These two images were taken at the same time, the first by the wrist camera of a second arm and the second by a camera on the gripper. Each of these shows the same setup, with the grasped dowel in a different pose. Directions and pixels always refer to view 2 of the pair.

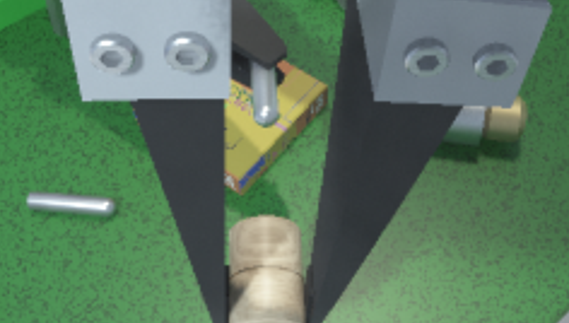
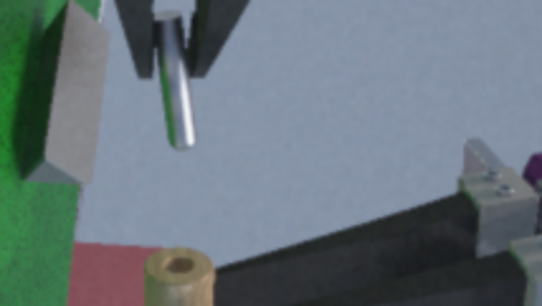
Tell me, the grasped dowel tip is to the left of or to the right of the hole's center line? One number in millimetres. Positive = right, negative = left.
1
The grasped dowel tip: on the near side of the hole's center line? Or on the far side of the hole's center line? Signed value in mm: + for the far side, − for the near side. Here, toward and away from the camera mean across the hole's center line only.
1
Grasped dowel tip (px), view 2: (184, 149)
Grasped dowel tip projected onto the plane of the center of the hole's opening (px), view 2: (182, 262)
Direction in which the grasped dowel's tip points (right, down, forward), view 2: [0.14, 0.92, 0.36]

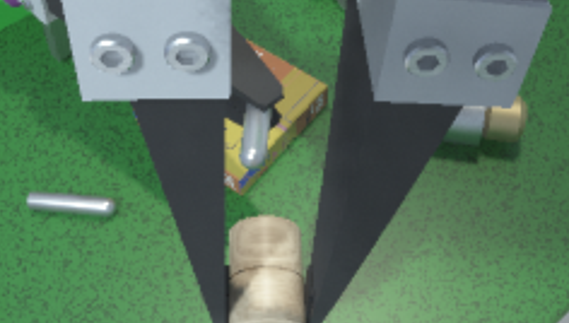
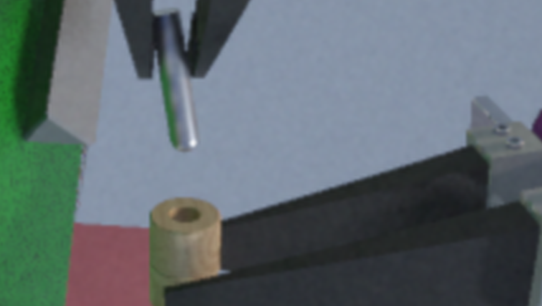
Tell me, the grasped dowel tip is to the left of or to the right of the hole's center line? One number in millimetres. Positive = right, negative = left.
0
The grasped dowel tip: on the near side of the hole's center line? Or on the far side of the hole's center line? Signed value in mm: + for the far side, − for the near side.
-3
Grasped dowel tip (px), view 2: (186, 151)
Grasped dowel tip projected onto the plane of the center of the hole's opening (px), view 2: (185, 220)
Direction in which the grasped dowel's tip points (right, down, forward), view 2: [0.16, 0.96, 0.24]
